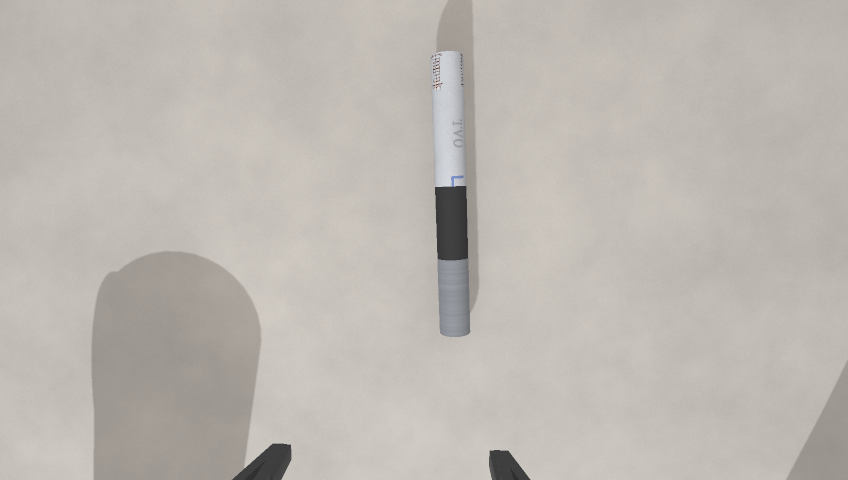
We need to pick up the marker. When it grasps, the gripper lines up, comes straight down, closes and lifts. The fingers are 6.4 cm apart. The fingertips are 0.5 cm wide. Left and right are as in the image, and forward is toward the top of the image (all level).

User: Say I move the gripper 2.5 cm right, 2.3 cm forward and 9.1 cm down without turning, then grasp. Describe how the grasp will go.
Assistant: It's held firmly, and lifts cleanly.

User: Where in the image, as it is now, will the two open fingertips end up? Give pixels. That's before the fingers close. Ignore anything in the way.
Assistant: [391, 304] and [512, 307]

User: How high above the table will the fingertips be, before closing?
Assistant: 0.7 cm

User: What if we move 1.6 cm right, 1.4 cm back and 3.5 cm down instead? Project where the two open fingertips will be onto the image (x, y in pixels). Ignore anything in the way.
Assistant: [357, 429] and [514, 434]

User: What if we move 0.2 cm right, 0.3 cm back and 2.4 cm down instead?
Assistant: [317, 420] and [484, 425]

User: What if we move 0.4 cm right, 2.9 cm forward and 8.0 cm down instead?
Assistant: [348, 298] and [475, 302]

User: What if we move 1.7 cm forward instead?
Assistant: [289, 403] and [490, 409]

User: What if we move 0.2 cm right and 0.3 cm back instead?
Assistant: [297, 459] and [494, 465]

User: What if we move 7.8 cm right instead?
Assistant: [534, 454] and [733, 460]

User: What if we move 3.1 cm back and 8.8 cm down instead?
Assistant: [346, 401] and [464, 405]

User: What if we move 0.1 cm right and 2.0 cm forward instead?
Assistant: [290, 393] and [492, 399]
